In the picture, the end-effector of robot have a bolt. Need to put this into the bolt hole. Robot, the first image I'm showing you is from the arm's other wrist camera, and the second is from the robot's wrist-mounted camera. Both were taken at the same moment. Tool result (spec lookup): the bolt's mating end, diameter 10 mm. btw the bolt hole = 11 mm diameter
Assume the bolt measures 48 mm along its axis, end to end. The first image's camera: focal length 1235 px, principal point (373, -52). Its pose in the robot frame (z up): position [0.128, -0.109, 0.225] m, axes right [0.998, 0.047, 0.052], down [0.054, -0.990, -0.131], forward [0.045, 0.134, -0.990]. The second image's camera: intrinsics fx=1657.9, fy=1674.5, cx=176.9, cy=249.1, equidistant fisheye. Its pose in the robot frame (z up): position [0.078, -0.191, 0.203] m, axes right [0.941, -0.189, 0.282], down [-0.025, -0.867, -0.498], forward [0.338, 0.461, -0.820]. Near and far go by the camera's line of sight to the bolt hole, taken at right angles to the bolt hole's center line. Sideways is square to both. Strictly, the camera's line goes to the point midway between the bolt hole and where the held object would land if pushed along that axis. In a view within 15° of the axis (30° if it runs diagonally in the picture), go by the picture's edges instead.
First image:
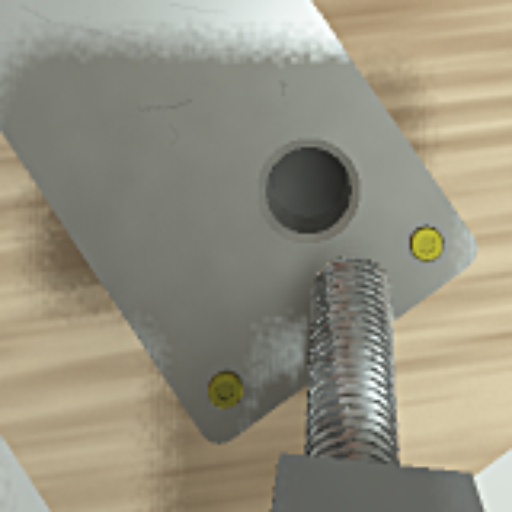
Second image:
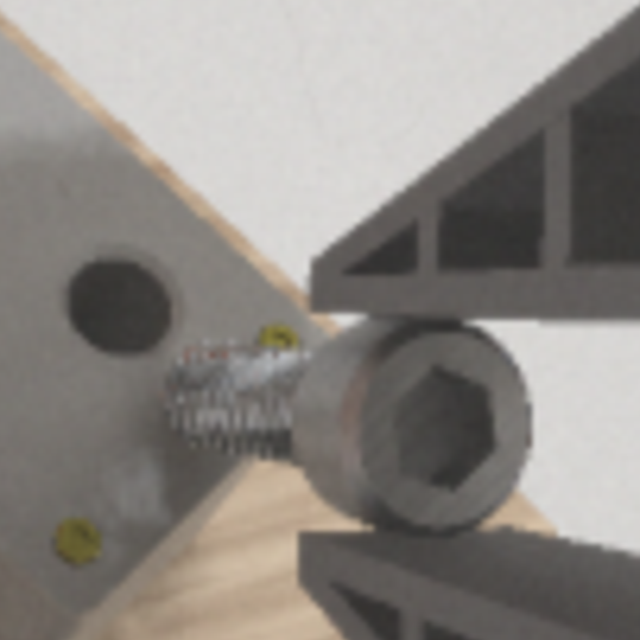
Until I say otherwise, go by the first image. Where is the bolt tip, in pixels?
(352, 287)

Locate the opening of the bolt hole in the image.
(308, 190)

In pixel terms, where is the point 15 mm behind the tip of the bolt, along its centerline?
(351, 368)

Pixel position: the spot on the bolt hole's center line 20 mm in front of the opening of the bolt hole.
(308, 202)

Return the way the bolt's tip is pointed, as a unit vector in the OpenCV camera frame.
[-0.01, -0.35, 0.94]

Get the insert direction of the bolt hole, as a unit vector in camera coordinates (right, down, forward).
[-0.05, 0.13, 0.99]

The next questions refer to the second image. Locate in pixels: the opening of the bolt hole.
(121, 300)

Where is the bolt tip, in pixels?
(208, 393)

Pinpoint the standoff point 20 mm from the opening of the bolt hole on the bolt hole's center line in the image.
(179, 193)

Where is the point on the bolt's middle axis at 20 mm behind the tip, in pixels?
(290, 406)

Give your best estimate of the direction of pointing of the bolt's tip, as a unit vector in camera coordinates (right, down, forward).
[-0.33, 0.03, 0.94]

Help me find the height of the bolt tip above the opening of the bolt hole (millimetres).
2

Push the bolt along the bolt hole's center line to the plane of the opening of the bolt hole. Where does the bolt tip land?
(201, 403)

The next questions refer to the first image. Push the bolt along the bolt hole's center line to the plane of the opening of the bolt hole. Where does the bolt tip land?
(351, 285)

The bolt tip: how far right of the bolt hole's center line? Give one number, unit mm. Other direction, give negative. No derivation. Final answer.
+5

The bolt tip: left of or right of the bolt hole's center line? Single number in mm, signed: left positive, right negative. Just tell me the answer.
-5

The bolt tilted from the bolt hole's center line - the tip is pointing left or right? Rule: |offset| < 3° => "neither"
neither

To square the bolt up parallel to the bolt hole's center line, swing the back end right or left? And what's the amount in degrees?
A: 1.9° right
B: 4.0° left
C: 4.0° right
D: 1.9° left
A

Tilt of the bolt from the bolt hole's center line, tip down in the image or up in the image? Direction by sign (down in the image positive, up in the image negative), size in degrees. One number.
-28.2

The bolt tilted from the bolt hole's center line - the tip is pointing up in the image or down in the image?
up

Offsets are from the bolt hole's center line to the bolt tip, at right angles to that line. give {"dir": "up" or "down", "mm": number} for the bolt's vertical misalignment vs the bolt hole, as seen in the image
{"dir": "down", "mm": 12}

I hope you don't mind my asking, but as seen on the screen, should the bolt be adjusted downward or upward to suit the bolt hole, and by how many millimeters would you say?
Upward, 12 mm

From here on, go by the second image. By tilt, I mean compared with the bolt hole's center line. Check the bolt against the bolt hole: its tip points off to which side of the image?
Left

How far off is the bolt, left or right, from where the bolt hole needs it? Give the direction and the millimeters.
12 mm right

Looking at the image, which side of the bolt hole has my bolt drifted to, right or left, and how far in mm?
Right, 12 mm
